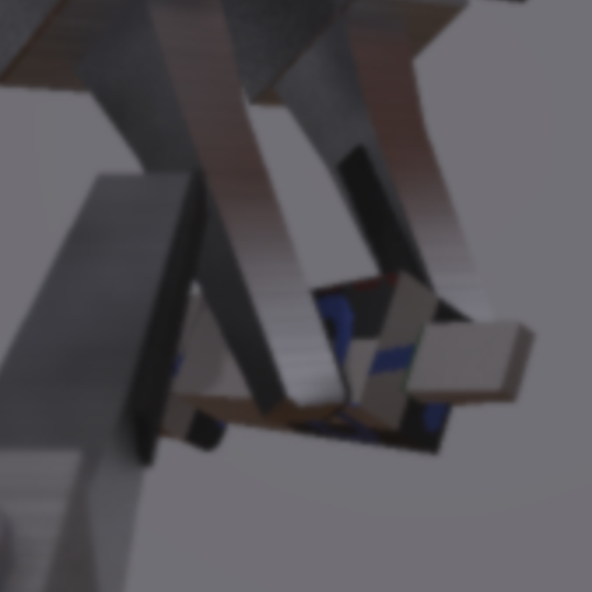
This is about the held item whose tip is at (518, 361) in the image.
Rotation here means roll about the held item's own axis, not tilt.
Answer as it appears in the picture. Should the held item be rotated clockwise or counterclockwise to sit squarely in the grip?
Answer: counterclockwise
